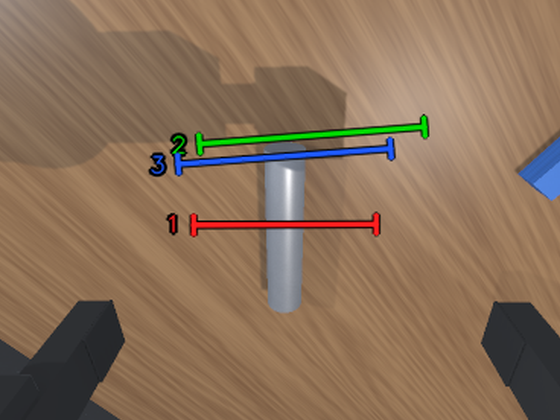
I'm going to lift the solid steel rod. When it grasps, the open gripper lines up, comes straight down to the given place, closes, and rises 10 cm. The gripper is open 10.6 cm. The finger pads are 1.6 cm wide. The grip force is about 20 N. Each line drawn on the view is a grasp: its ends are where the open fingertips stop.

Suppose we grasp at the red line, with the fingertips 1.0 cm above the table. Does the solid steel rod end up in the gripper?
Yes
